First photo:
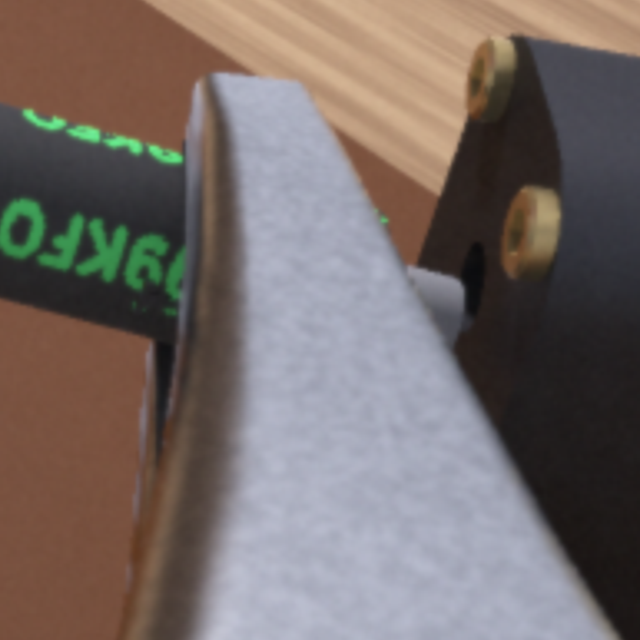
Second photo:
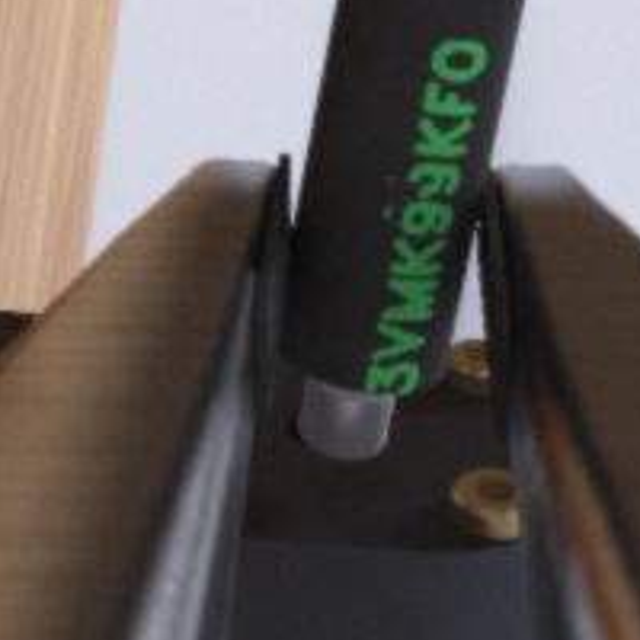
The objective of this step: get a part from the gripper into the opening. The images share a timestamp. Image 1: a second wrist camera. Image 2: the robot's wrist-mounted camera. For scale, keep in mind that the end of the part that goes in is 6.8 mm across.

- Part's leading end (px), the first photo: (446, 323)
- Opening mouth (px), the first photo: (470, 286)
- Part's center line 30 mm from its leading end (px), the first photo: (60, 217)
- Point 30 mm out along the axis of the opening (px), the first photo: (89, 226)
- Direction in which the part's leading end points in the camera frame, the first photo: [0.95, 0.25, 0.18]
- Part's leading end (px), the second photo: (340, 436)
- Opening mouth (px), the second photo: (329, 426)
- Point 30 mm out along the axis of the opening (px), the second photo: (354, 72)
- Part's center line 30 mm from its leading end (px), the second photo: (416, 68)
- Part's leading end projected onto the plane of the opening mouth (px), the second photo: (338, 471)
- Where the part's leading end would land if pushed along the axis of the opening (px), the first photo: (485, 329)

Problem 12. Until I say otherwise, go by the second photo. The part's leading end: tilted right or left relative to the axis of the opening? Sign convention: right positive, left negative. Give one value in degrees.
-7

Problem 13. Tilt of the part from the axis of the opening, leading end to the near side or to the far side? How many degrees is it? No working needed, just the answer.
Near side, 1 degree

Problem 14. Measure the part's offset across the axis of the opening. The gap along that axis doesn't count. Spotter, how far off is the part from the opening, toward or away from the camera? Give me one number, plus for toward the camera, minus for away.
+6.5 mm
